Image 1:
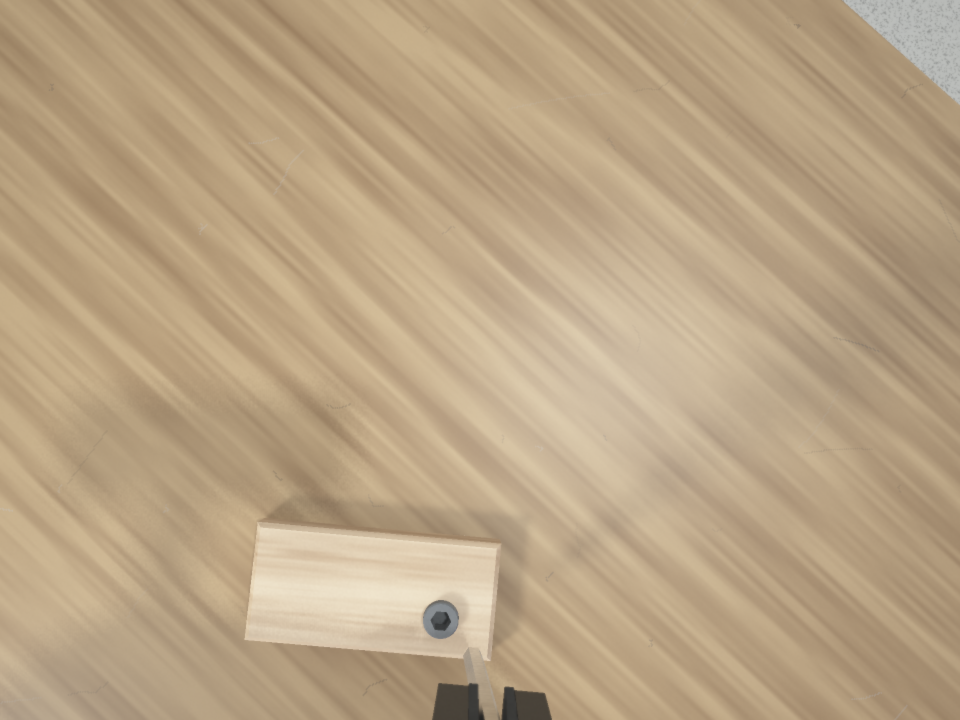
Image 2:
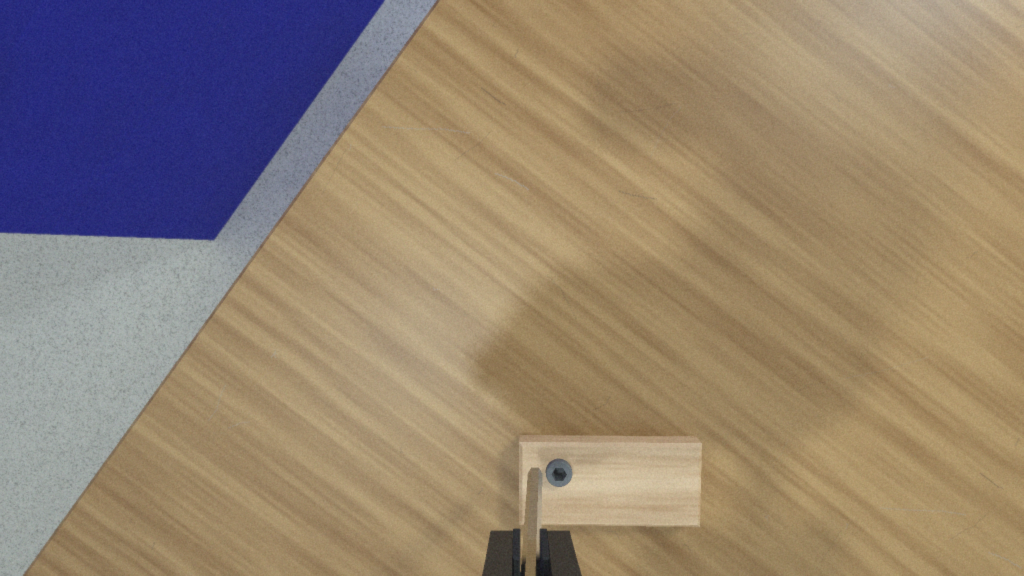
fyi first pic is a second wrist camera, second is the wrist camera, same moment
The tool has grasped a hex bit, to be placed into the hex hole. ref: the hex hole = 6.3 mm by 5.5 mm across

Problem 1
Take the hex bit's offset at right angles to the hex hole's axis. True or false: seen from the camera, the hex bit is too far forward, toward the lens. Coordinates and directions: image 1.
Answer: False
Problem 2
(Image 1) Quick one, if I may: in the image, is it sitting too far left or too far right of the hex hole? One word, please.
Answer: right
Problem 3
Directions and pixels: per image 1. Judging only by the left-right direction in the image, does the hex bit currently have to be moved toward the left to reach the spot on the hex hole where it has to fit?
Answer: Yes
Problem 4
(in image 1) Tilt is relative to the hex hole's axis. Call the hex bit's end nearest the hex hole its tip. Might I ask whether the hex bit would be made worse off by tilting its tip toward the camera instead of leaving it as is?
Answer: No
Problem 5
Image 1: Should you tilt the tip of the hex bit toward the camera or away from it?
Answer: toward
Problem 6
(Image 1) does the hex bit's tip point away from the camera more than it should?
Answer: yes
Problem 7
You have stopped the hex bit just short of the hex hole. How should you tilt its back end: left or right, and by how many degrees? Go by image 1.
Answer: Left, 2°
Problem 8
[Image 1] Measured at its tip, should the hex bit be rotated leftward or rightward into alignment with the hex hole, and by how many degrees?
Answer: Rightward, 2°
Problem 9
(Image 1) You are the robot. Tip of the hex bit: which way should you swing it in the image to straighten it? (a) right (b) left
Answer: a
